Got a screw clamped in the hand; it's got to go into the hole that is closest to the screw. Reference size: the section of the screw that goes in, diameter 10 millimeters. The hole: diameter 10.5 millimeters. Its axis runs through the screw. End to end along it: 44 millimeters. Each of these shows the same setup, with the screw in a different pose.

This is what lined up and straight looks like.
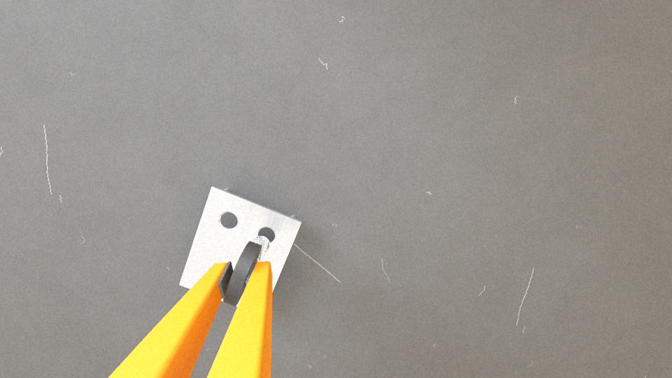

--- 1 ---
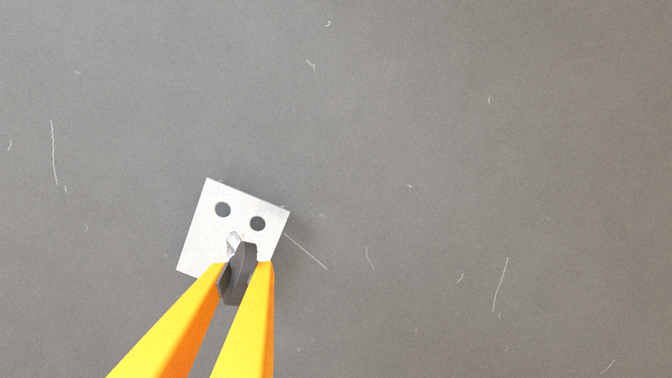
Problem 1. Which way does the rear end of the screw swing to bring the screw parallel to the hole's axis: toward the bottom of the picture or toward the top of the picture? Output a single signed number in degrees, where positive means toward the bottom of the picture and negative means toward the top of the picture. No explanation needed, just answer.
-7
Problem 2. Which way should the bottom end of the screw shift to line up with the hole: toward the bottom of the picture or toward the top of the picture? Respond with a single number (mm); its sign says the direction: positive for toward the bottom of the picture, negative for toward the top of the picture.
+1.8
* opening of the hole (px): [257, 224]
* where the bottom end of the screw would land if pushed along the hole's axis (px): [249, 221]
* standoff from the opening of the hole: 27.5 mm
